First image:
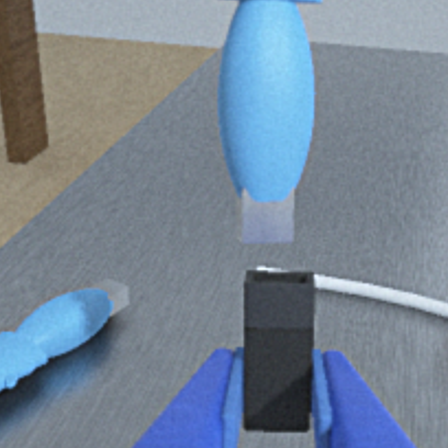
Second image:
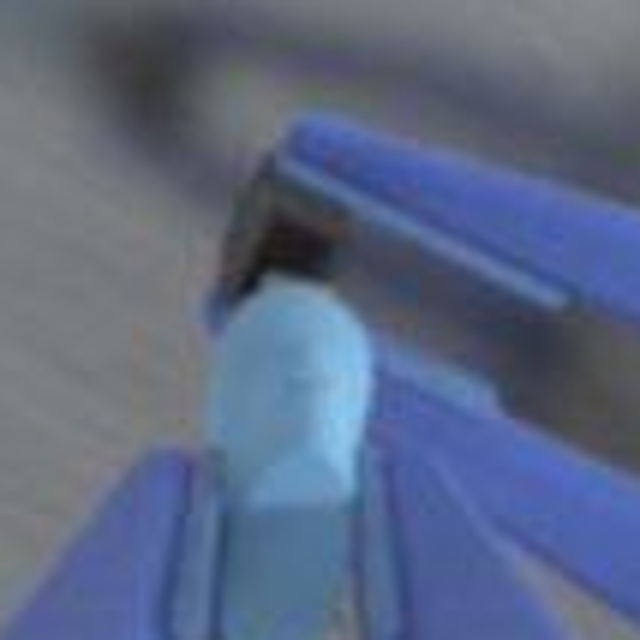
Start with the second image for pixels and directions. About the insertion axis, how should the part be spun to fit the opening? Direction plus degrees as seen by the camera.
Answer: CW 15°

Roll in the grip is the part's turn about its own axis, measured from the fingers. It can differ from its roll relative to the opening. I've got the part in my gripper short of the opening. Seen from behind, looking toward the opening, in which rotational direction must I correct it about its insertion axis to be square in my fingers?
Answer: Counter-clockwise

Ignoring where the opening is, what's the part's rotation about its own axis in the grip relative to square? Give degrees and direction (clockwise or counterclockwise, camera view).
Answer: 11° clockwise

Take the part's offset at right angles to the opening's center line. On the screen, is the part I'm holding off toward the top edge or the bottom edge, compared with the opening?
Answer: bottom

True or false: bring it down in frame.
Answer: False

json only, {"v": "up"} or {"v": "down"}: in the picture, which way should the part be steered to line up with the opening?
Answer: {"v": "up"}
